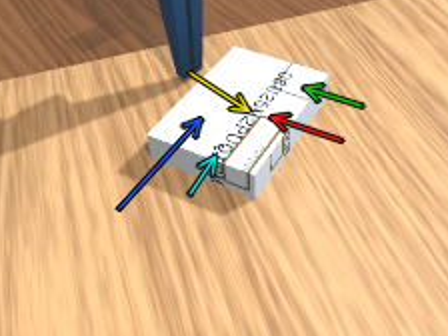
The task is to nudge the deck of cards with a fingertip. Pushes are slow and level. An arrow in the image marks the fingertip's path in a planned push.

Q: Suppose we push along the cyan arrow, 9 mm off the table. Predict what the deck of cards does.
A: It slides along with almost no turn.

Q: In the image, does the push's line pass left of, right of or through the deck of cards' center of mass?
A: Through it

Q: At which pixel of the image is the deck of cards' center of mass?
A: (243, 114)

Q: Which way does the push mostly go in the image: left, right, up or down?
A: up
